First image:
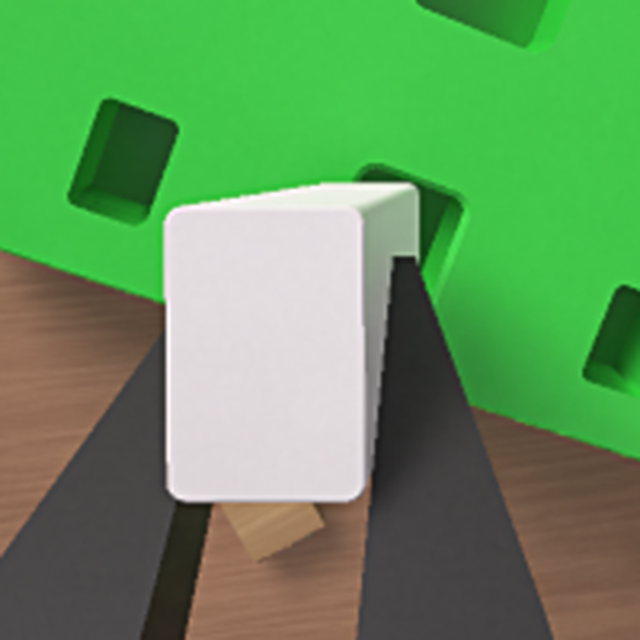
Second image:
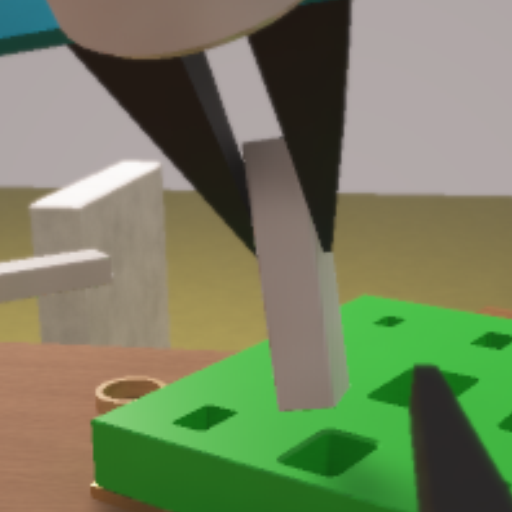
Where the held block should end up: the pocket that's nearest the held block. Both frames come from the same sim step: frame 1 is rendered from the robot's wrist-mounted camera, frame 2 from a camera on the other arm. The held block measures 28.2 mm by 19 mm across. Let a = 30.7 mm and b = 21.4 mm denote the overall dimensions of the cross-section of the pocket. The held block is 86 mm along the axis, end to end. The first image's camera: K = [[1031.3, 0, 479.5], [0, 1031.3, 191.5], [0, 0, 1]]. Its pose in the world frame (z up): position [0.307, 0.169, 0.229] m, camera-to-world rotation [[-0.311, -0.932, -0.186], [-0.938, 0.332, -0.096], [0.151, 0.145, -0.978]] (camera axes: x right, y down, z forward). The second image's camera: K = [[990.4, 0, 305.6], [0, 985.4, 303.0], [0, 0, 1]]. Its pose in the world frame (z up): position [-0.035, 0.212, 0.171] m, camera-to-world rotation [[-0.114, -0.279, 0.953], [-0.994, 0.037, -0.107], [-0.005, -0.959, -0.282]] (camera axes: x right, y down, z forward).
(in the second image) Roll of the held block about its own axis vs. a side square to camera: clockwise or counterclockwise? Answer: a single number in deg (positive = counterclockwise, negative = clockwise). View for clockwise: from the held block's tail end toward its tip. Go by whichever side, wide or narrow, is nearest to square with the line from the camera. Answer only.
-14
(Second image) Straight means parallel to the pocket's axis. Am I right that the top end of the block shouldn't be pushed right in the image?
No
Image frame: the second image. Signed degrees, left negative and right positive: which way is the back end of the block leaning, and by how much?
-7°
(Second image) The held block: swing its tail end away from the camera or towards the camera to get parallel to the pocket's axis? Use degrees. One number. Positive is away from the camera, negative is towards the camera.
-8
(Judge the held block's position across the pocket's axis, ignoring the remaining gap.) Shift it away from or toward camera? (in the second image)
Toward
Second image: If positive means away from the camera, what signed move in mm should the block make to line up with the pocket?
-4 mm
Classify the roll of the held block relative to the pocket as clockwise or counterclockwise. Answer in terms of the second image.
counterclockwise
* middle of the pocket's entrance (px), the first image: [390, 257]
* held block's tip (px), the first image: [365, 263]
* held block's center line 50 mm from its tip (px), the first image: [322, 302]
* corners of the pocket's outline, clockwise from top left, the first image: [366, 164], [468, 202], [413, 346], [310, 311]
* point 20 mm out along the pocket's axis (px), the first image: [397, 280]
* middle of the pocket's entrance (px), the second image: [329, 451]
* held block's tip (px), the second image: [315, 398]
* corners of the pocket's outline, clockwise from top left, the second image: [276, 460], [327, 428], [381, 442], [332, 476]
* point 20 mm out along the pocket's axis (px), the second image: [330, 395]
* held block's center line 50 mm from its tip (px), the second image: [295, 249]
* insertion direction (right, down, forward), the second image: [0.01, 0.96, 0.28]
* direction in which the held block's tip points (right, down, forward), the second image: [0.13, 0.98, 0.14]
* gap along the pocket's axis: 17 mm
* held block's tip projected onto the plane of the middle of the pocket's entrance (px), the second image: [315, 446]
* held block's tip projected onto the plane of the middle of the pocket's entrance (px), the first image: [361, 244]
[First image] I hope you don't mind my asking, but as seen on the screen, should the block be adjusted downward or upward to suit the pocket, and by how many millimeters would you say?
Downward, 3 mm
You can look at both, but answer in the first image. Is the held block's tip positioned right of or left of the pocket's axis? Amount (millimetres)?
left, 5 mm
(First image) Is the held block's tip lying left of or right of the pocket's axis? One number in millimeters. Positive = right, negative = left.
-5
